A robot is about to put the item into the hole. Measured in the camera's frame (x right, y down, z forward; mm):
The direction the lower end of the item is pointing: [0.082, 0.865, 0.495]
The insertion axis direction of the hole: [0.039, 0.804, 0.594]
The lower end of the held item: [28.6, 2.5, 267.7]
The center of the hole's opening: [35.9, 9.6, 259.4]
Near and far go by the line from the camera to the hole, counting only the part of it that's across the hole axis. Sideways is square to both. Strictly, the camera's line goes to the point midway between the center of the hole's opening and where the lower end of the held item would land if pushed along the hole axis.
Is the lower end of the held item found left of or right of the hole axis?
Left
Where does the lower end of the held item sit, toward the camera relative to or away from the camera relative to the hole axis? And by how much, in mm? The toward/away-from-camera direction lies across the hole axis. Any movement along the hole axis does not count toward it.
9.9 mm away
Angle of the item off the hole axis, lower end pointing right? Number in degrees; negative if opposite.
3
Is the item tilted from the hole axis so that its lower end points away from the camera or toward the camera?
Toward
